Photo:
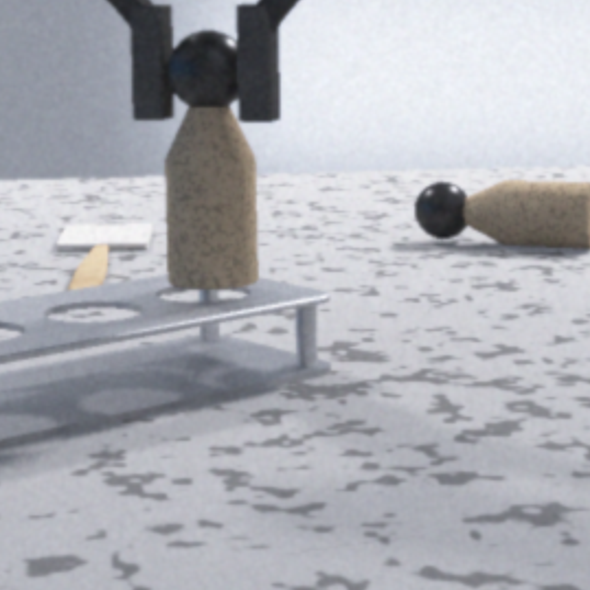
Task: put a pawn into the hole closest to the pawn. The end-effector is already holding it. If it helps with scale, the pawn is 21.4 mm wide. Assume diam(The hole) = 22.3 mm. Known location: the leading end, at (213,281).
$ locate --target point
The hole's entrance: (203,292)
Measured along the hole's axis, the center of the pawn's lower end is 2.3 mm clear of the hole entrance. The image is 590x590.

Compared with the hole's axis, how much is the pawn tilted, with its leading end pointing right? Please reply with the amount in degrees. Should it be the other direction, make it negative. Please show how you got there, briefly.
Leading end at (213,281)
50 mm back along its center line: (208,67)
If it were straight, that would be at (208,67)
The difference has a component of 0.0 px left
At about 4.28 px/mm, that's 0.0 / 4.28 = 0.0 mm
Its tail end leans asin(0.0 / 50) = 0° that way
Answer: 0
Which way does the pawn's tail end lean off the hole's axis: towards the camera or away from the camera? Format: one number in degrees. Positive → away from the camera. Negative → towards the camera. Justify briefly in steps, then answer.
If it were straight, the pawn would be seen about 79° from end-on
It's seen about 79° from end-on
Its tail end leans 79 - 79 = 0°
Answer: 0
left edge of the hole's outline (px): (155,293)
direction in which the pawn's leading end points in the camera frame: [0.02, 1.00, 0.01]
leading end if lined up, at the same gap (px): (203,282)
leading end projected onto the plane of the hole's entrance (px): (213,291)
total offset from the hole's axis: 2.4 mm
